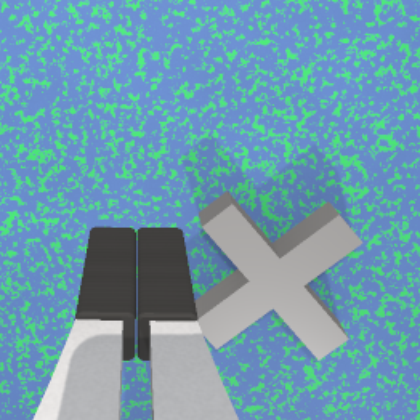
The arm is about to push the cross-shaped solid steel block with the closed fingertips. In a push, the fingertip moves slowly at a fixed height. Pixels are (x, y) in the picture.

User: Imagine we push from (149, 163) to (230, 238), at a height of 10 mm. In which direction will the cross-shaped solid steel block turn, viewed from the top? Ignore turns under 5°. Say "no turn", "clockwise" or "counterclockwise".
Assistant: no turn
